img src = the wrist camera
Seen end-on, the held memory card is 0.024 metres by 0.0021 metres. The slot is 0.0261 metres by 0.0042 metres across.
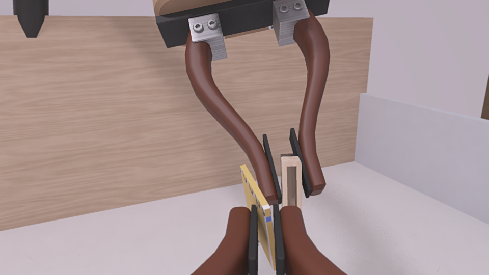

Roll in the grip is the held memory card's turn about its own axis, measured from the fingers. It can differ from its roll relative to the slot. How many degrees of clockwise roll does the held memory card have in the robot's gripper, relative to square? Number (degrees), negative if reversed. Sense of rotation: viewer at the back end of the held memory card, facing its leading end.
-6.3
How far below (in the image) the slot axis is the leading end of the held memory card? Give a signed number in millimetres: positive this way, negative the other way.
-6.7
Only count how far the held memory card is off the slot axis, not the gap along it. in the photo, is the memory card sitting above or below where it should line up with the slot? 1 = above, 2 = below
1
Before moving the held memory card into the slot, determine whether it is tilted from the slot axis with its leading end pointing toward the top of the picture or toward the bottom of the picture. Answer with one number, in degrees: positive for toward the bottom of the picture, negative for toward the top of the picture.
-13.2
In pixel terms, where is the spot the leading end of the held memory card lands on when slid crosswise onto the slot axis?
[295, 209]
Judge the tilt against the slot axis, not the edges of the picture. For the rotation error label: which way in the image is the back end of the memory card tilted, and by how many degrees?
Right, 17.0°
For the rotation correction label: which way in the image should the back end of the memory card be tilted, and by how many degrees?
Left, 17.0°
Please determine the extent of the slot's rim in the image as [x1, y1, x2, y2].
[286, 166, 297, 223]
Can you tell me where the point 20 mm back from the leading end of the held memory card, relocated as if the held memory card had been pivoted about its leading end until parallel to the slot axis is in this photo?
[243, 207]
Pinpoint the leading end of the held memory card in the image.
[247, 192]
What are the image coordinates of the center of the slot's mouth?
[292, 195]
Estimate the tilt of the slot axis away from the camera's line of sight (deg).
16.1
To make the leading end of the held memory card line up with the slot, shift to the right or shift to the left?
right
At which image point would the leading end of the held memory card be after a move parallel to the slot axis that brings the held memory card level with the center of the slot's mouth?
[249, 180]
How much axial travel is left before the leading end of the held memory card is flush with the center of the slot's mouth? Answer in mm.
20.1 mm
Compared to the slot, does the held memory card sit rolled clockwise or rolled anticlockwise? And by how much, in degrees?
8.2° anticlockwise
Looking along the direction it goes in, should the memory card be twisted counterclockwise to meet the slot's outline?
No.
